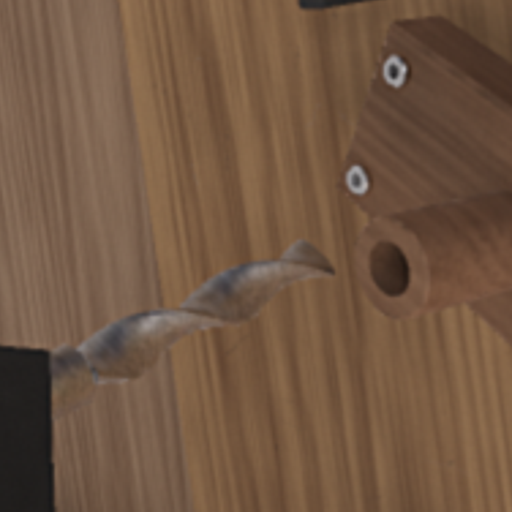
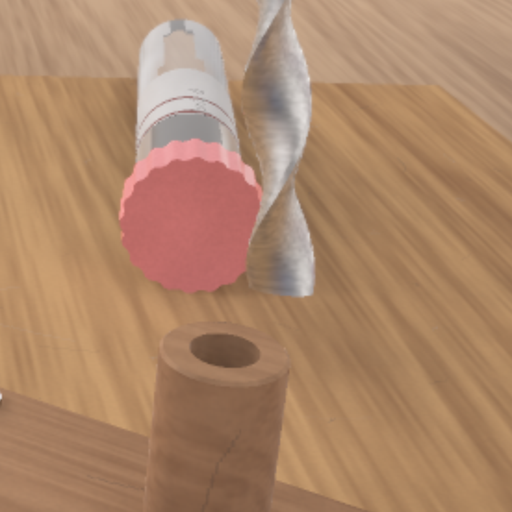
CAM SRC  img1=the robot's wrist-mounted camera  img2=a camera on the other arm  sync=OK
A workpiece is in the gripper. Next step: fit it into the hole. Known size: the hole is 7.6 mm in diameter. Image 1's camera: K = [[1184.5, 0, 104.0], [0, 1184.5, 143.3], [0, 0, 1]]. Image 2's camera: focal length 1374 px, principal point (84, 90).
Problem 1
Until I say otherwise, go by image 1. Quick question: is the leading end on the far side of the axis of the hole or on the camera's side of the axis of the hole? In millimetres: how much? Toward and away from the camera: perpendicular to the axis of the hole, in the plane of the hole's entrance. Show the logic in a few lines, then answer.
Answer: Image 1: leading end at (315, 258), hole at (389, 268)
Image 2: leading end at (280, 289), hole at (224, 350)
Let g be the gap along the axis, d the offset away from image 1's camera, and s the offset downward in image 1
s ≈ -3.7 mm
In image 1 it looks 8.7 mm out along the axis: 0.75 g + 0.66 d + 0.01 s = 8.7
In image 2 it looks 5.0 mm across the axis (right is positive): 0.88 d - 0.48 s = 5.0
Solving: g = 8.4 mm, d = 3.7 mm
Answer: 3.7 mm to the far side
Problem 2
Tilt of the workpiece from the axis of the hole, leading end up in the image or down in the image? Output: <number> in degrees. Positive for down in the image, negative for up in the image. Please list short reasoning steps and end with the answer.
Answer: Leading end at (315, 258)
30 mm back along its center line: (142, 342)
If it were straight, that would be at (121, 305)
The difference has a component of 40.3 px down in the image
At about 8.55 px/mm, that's 40.3 / 8.55 = 4.7 mm
Its rear end leans asin(4.7 / 30) = 9° that way, so its leading end points up in the image
Answer: -9
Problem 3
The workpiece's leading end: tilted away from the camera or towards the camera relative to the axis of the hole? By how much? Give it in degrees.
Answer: 4 degrees away
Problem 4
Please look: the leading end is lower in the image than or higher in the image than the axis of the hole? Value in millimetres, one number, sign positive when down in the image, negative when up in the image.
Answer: -3.7
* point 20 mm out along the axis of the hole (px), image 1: (269, 300)
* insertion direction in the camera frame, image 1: [0.86, -0.14, 0.49]
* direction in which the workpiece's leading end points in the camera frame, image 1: [0.78, -0.27, 0.57]
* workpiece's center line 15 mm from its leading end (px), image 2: (277, 148)
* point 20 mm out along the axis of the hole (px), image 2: (244, 175)
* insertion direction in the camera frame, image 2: [-0.07, 0.95, 0.30]
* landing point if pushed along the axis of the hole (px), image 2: (271, 363)
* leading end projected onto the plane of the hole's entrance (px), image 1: (363, 246)
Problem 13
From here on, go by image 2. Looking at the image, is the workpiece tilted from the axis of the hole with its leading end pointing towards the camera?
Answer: yes
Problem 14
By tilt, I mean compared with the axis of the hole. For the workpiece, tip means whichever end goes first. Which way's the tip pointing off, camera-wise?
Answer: Toward the camera.
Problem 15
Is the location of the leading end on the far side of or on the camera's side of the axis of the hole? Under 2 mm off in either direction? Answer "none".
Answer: none
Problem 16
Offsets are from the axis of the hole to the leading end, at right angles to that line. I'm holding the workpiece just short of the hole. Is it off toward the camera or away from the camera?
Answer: It's off toward the camera.
